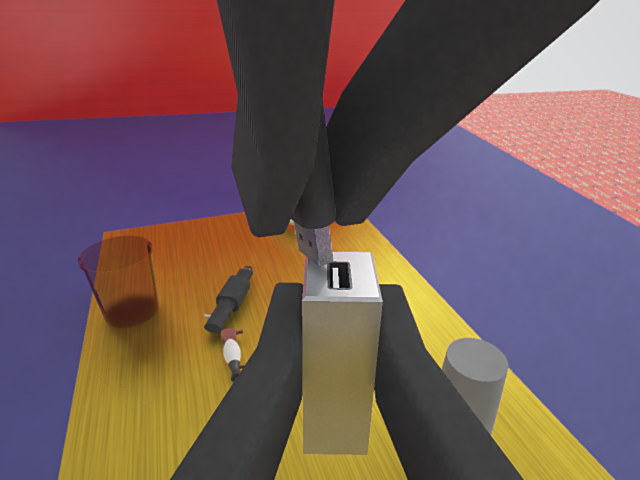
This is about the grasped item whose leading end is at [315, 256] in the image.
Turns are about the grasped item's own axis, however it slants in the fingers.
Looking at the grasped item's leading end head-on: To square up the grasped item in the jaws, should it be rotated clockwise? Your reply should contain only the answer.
No
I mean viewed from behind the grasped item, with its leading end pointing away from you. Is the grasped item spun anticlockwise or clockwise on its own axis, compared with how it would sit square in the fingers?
Anticlockwise
